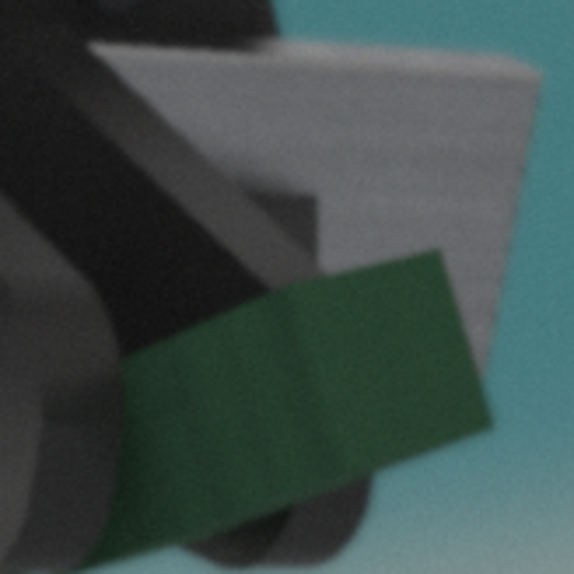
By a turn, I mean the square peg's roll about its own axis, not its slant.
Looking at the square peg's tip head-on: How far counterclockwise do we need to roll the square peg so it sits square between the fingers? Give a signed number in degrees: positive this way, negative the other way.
-13
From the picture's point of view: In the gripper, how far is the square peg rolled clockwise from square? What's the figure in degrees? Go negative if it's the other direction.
-13
